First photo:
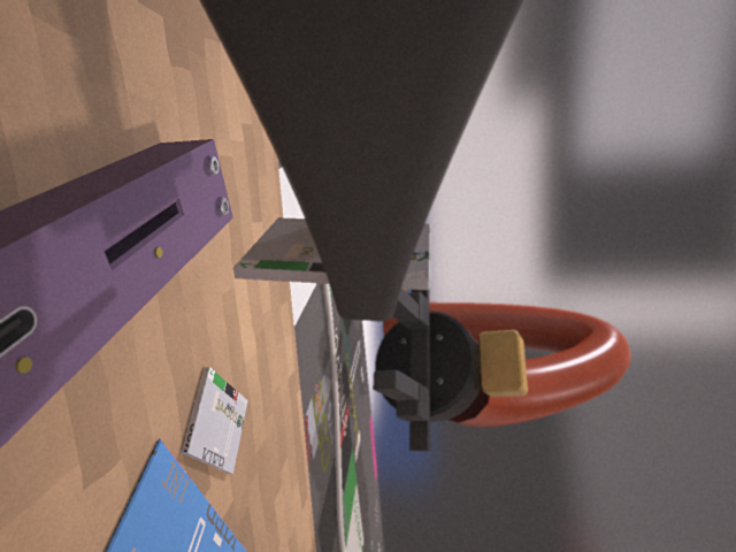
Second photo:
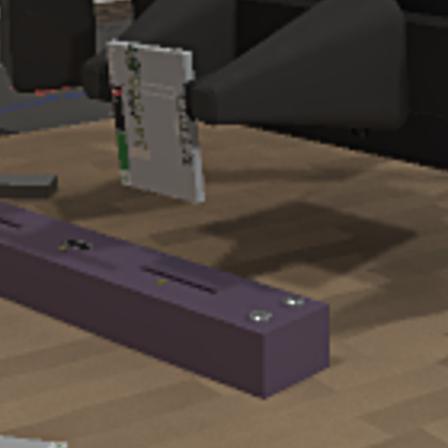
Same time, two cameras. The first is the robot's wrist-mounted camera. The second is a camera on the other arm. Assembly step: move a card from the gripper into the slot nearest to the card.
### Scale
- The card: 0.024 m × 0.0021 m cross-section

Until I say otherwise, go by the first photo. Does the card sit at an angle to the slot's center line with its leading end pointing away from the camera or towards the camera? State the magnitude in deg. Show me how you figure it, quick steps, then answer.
If it were straight, the card would be seen about 69° from end-on
It's seen about 69° from end-on
Its back end leans 69 - 69 = 0°
Final answer: 0 degrees
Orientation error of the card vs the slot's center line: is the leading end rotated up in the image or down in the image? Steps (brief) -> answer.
Leading end at (258, 244)
30 mm back along its center line: (418, 252)
If it were straight, that would be at (419, 238)
The difference has a component of 14.0 px down in the image
At about 5.58 px/mm, that's 14.0 / 5.58 = 2.5 mm
Its back end leans asin(2.5 / 30) = 5° that way, so its leading end points up in the image
Final answer: up
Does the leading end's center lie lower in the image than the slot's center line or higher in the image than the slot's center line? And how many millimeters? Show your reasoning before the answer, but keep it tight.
Leading end at (258, 244), slot at (149, 229)
Gap along the axis ≈ 20.5 mm
Pushed straight in, it lands at (157, 248)
Its miss has a component of 18.8 px down in the image
Scale that way ≈ 5.26 px/mm
Offset = 18.8 / 5.26 = 3.6 mm
Final answer: lower, 3.6 mm
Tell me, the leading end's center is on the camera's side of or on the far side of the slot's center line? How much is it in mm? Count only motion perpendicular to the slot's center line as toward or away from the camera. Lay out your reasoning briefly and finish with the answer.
The first photo: leading end at (258, 244), slot at (149, 229)
The second photo: leading end at (162, 192), slot at (177, 277)
Let g be the gap along the axis, d the offset away from the first photo's camera, and s the offset downward in the first photo
s ≈ 3.6 mm
In the first photo it looks 18.0 mm out along the axis: 0.83 g + 0.55 d - 0.01 s = 18.0
In the second photo it looks 18.1 mm out along the axis: 0.94 g - 0.33 d - 0.13 s = 18.1
Solving: g = 20.4 mm, d = 2.0 mm
Final answer: far side, 2.0 mm
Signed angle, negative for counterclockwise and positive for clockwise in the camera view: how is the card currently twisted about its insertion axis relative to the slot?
2°
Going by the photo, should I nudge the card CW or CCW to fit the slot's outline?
Nudge it 2° CCW.
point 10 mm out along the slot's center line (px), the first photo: (199, 227)
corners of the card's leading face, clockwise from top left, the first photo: (277, 217), (278, 226), (233, 278), (232, 267)
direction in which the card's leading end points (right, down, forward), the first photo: [-0.99, -0.06, 0.12]
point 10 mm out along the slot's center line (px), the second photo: (175, 234)
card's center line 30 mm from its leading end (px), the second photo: (148, 56)
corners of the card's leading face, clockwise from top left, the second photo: (121, 184), (129, 181), (204, 201), (197, 204)
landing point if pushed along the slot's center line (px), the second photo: (165, 282)
